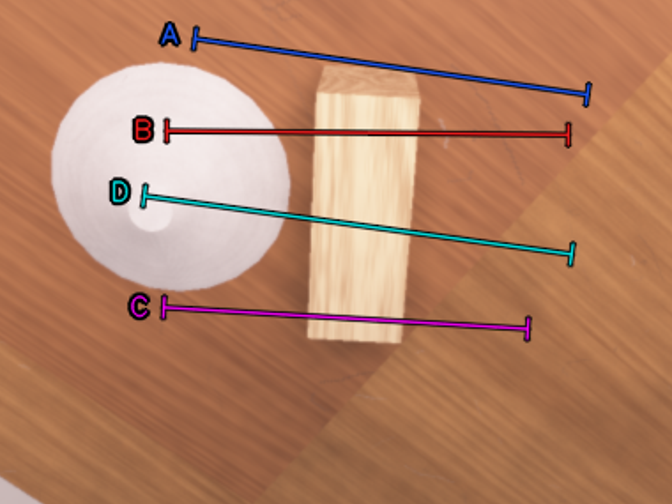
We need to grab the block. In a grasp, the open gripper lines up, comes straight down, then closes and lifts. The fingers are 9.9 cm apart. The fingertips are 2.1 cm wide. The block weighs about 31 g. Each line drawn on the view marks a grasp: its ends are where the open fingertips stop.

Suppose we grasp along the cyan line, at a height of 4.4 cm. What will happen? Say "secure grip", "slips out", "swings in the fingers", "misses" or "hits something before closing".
misses
